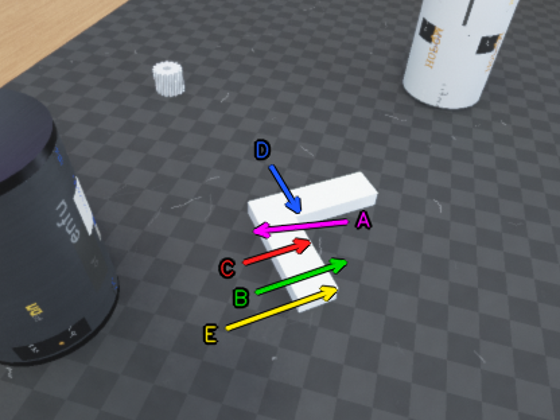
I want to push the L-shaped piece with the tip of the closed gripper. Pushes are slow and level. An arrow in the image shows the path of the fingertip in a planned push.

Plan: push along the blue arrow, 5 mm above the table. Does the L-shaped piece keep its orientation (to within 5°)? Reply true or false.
true
